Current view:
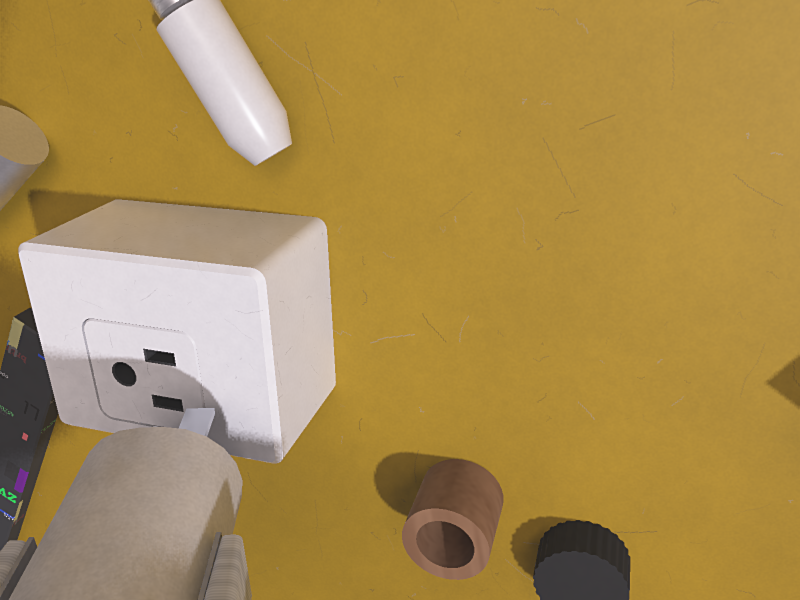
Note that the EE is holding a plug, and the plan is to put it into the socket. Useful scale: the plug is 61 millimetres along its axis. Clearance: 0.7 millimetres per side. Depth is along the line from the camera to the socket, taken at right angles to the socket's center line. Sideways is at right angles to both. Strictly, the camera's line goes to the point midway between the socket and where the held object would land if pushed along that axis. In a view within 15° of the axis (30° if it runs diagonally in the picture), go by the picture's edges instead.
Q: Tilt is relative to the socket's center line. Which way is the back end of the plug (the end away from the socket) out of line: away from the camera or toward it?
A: Toward it
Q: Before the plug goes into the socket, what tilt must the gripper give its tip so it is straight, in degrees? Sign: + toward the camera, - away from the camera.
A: +11°
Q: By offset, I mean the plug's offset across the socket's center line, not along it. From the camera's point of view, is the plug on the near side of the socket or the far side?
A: The near side.
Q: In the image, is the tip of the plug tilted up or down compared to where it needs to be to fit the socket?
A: up
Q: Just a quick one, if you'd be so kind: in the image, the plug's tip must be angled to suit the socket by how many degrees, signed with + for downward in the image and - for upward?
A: +15°
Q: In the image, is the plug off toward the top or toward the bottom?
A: Bottom
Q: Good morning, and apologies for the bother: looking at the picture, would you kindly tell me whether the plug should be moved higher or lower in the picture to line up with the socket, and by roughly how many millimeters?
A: Higher, by 15.5 mm
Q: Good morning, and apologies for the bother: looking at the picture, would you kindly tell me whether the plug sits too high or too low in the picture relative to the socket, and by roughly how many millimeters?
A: Too low, by 15.5 mm
